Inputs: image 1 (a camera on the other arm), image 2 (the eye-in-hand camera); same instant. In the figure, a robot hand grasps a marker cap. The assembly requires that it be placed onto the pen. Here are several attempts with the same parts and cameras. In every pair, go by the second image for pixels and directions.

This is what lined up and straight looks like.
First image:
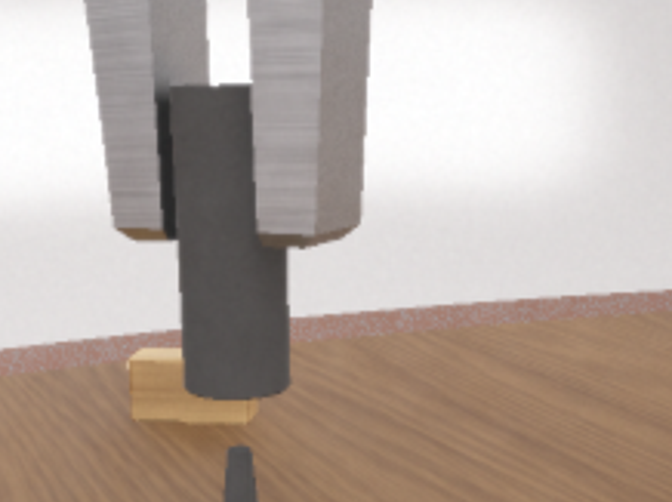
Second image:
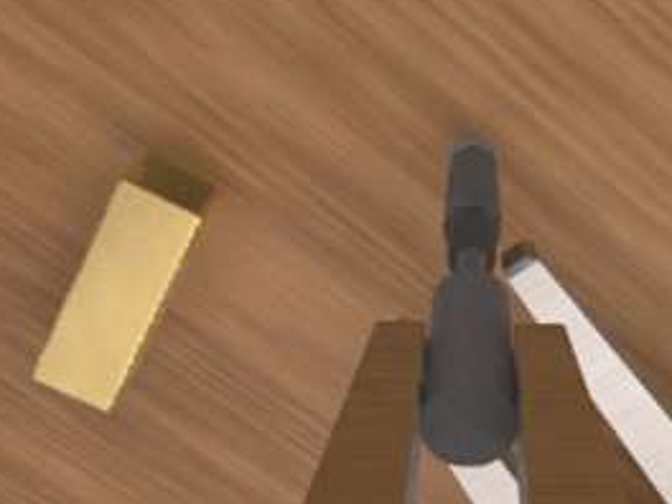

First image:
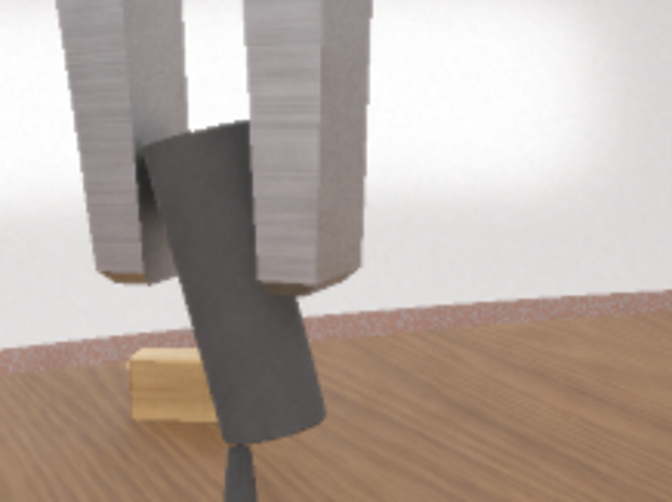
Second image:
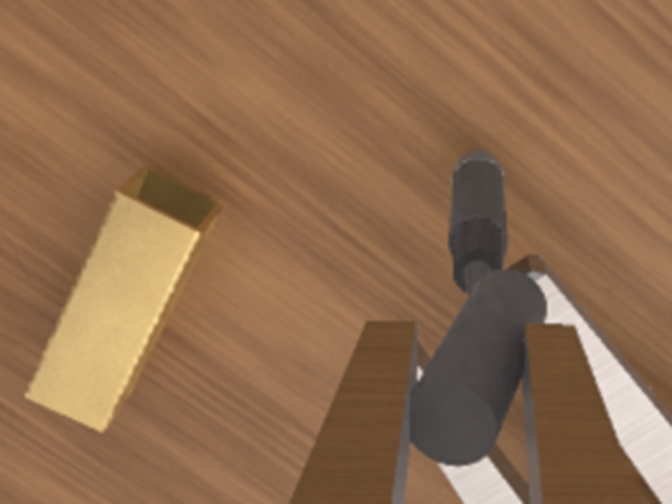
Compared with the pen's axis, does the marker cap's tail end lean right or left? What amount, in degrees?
Left, 14.2°
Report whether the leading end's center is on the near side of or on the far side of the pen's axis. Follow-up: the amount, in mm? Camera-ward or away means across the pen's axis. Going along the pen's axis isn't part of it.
Far side, 0.2 mm

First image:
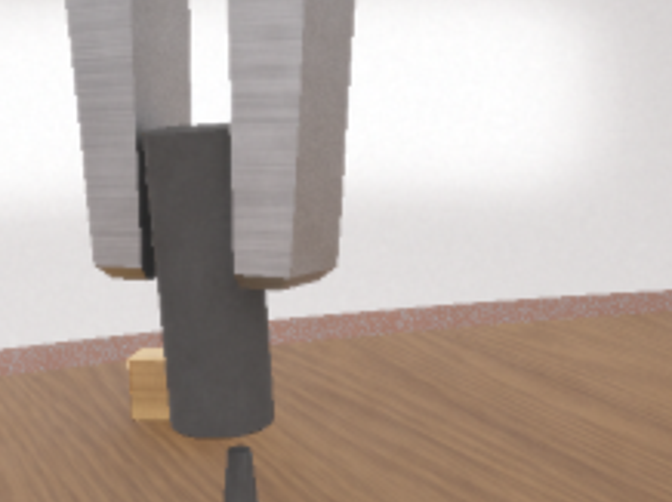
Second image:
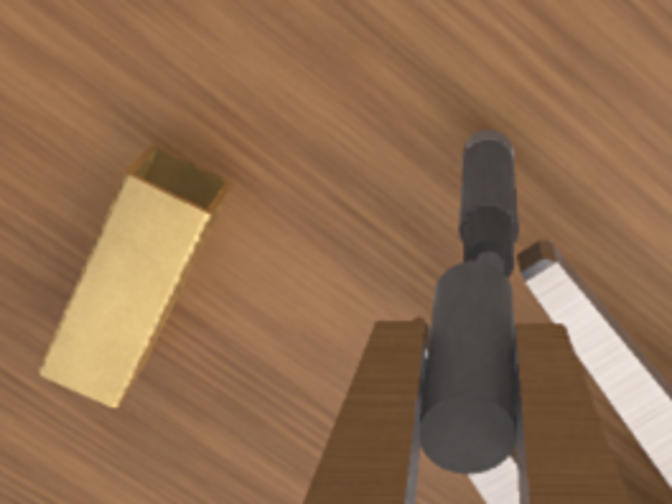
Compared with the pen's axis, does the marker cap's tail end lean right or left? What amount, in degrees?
Left, 0.7°
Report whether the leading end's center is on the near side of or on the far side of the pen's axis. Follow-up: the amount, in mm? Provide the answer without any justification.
Near side, 0.4 mm

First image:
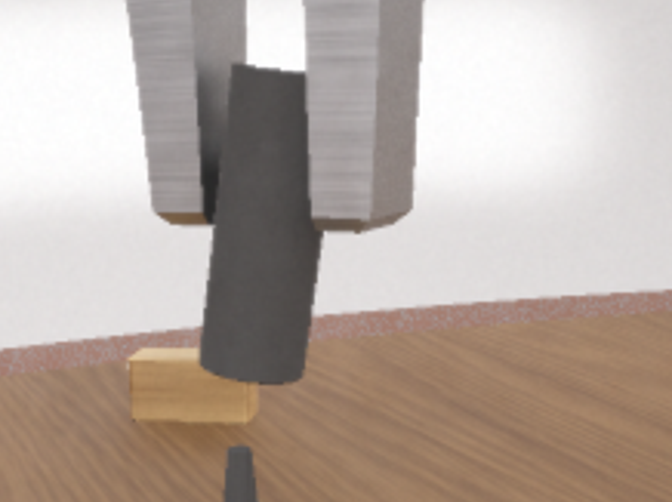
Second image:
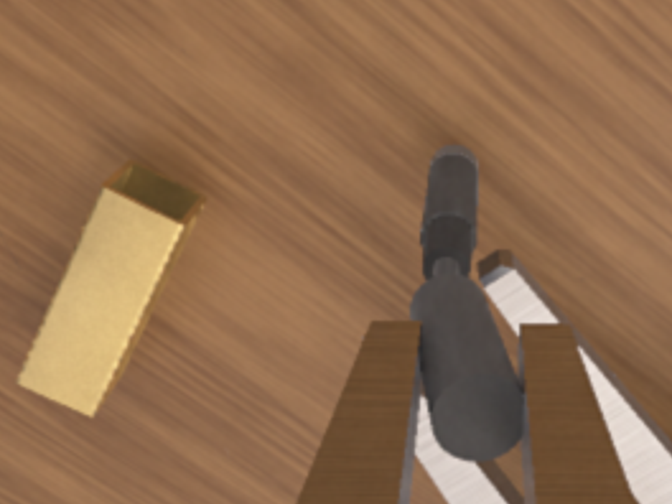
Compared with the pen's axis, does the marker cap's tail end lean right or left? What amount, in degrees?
Right, 8.0°
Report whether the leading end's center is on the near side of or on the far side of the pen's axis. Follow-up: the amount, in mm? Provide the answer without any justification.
Near side, 1.6 mm
